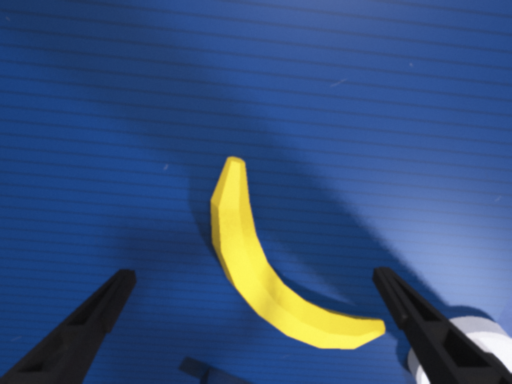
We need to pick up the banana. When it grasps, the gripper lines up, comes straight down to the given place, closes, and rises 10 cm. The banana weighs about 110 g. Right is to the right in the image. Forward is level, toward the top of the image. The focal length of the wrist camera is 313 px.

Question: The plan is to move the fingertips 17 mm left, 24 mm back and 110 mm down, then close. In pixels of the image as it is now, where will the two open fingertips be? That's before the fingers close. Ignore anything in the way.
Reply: [170, 204] and [288, 203]

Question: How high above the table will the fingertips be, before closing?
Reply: 9 mm

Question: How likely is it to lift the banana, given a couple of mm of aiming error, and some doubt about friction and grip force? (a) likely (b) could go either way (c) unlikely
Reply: a
